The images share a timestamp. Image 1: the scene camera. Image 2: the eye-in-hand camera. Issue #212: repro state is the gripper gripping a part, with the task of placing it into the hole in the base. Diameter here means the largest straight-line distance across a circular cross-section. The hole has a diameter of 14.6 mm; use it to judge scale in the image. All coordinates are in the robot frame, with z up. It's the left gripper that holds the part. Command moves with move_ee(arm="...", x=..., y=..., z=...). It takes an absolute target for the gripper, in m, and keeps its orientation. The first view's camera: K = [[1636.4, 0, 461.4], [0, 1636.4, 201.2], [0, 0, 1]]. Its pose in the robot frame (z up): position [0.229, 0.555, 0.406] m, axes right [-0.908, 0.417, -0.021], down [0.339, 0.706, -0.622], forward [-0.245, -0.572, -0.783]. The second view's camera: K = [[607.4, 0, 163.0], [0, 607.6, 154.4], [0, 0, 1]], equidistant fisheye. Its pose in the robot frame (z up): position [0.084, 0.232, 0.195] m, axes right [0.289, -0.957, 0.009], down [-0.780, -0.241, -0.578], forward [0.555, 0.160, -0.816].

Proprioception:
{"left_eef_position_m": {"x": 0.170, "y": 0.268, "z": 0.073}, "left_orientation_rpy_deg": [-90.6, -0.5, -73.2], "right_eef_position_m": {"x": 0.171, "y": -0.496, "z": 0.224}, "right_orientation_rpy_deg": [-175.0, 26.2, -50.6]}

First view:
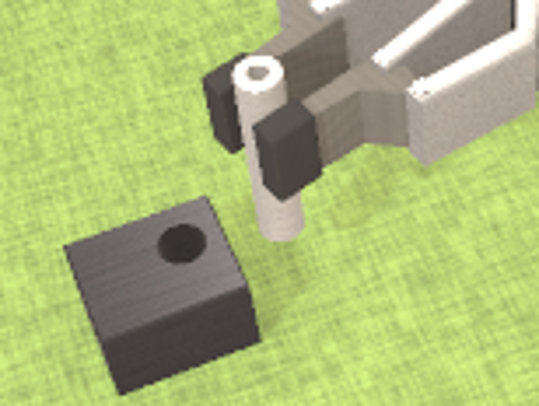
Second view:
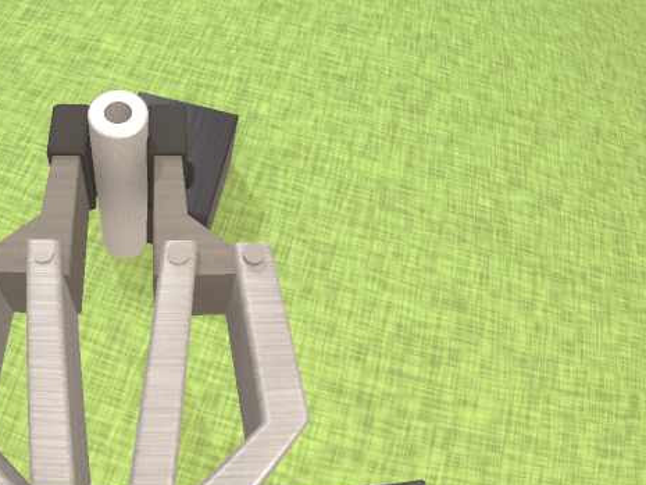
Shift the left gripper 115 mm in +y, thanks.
move_ee(arm="left", x=0.170, y=0.383, z=0.073)

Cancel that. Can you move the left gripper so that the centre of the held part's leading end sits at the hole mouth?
move_ee(arm="left", x=0.198, y=0.261, z=0.071)

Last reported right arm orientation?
[-175.0, 26.2, -50.6]
